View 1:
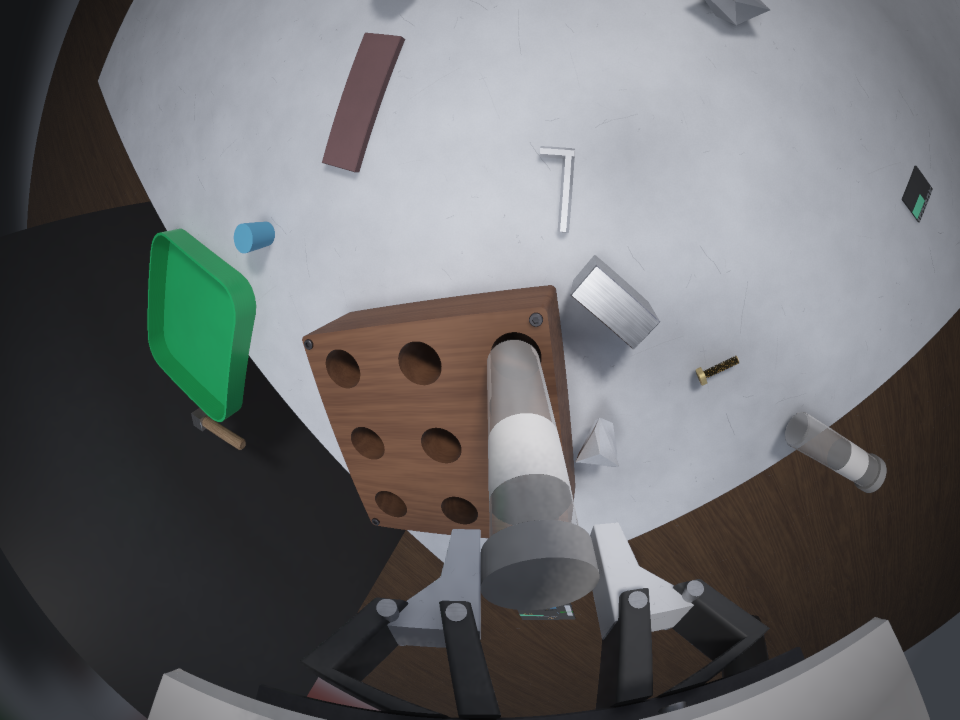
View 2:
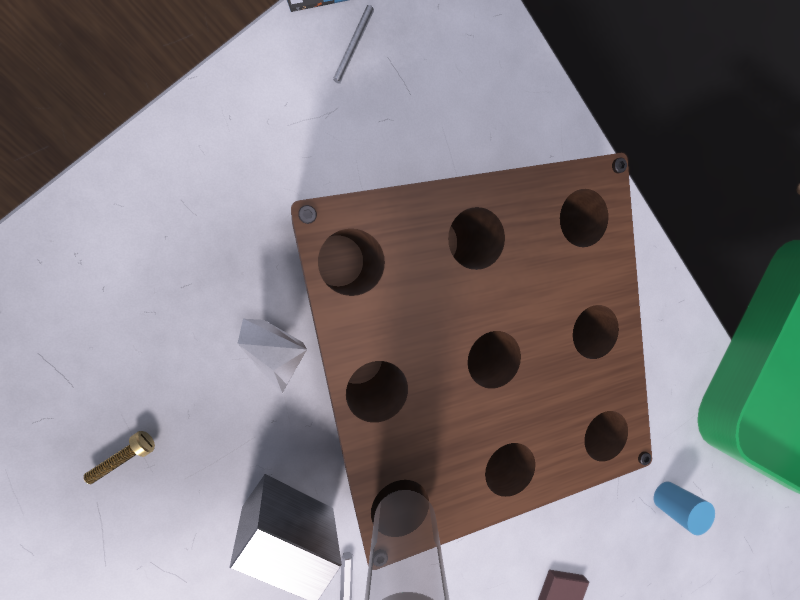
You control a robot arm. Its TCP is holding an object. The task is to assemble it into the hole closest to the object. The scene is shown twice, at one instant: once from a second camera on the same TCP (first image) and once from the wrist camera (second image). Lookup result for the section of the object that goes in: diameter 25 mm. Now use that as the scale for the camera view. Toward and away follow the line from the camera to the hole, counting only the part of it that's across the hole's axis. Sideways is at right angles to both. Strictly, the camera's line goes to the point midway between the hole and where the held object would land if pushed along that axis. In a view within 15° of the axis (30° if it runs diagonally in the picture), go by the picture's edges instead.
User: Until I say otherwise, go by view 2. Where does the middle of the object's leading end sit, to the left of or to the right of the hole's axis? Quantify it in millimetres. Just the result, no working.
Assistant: 0 mm
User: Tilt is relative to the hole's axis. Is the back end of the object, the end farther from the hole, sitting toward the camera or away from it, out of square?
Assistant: Toward the camera
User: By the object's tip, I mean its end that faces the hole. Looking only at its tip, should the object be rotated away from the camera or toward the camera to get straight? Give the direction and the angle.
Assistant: Toward the camera, 11°
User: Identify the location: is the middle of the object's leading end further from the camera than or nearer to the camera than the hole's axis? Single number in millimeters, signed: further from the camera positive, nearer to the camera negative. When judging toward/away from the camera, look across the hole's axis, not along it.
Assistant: 0
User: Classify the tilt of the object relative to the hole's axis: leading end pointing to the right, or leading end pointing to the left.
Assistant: right
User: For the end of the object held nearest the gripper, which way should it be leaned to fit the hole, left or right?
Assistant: right
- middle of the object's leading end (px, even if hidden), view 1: (513, 362)
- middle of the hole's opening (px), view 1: (515, 356)
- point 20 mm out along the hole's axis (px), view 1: (507, 373)
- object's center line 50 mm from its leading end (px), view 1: (522, 430)
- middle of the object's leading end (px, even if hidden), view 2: (405, 519)
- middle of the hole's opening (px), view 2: (400, 508)
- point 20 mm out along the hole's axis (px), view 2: (414, 541)
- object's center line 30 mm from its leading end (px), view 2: (406, 570)
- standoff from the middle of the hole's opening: 7 mm
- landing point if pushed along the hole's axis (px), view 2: (400, 508)
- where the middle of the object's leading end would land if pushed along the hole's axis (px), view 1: (515, 356)
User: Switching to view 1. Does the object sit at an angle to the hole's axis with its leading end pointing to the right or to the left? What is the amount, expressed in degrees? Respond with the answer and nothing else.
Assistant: left, 16°
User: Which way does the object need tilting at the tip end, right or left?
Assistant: Right
